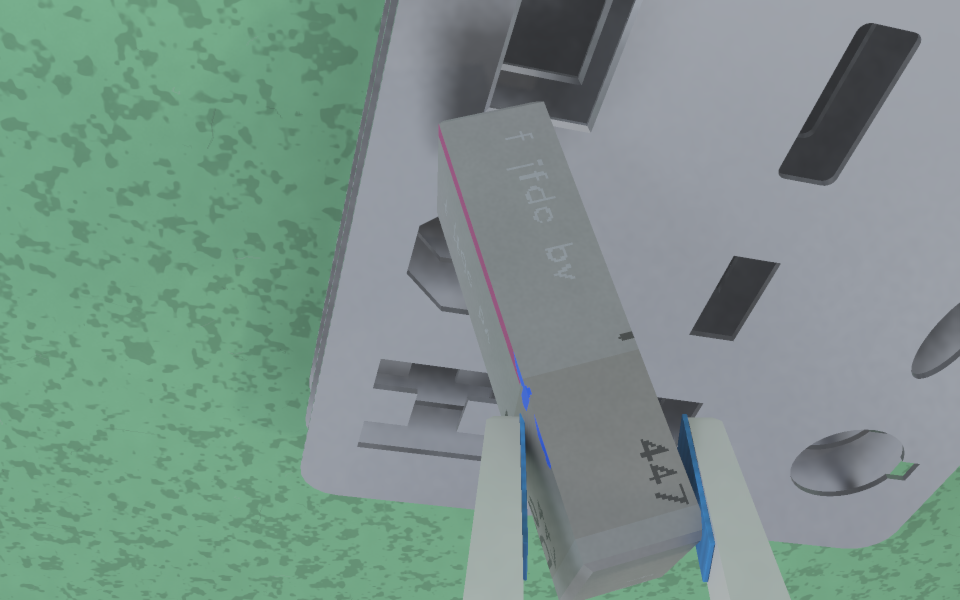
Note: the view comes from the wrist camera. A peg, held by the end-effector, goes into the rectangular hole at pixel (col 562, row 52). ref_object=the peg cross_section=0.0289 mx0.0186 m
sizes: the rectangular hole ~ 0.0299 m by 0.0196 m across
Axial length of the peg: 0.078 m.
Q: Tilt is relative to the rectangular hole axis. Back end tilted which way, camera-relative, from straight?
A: Away from the camera.

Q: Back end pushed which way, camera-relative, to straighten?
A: Toward the camera.

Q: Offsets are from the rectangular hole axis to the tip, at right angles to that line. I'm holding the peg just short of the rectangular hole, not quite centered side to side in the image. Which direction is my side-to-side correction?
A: Rightward.

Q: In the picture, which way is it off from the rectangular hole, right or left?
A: left

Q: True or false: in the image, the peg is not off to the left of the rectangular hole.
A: False

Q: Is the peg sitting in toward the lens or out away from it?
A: out

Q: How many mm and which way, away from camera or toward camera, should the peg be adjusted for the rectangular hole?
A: 11.9 mm toward the camera.

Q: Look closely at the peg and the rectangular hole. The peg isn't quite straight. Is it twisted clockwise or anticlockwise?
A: anticlockwise

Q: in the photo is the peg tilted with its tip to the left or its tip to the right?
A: left
